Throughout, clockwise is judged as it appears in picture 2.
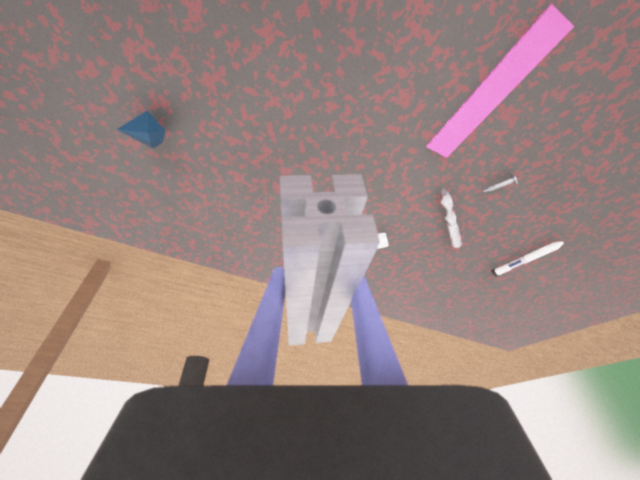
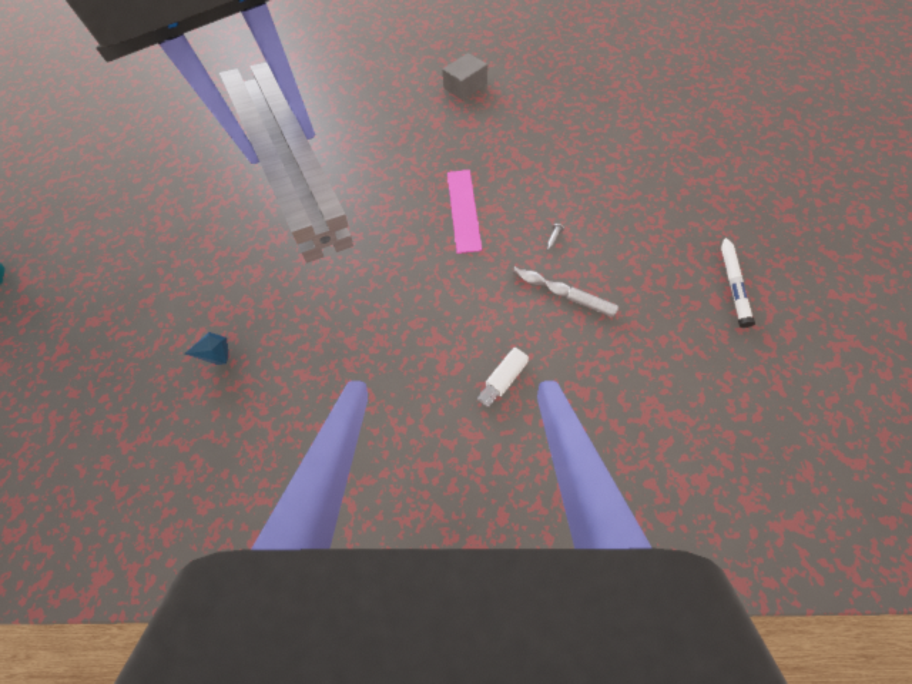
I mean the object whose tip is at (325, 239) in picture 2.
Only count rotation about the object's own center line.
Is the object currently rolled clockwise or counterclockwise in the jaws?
clockwise
